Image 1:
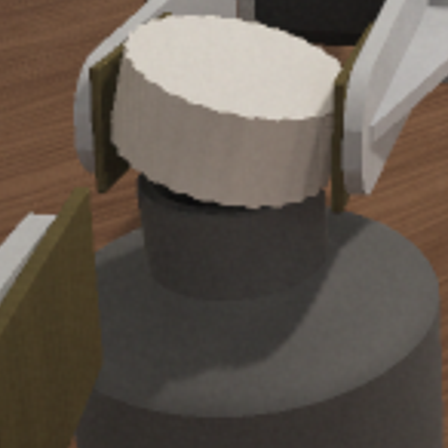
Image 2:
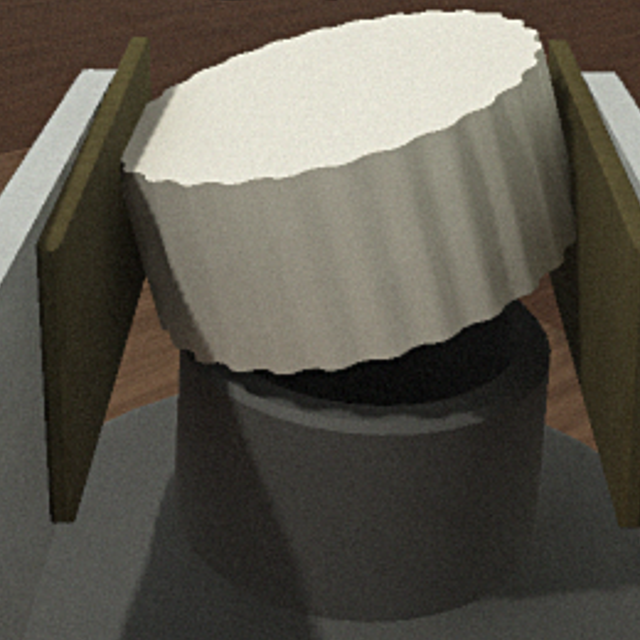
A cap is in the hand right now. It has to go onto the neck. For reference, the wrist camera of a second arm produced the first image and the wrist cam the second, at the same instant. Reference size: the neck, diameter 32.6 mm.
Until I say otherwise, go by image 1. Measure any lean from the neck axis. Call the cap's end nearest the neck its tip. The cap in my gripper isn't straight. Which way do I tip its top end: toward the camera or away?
Away from the camera.
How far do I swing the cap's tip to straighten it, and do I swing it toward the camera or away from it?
5°, toward the camera
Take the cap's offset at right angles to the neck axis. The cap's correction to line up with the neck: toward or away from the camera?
Away
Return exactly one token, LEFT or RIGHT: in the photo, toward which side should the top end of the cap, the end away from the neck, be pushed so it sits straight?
LEFT
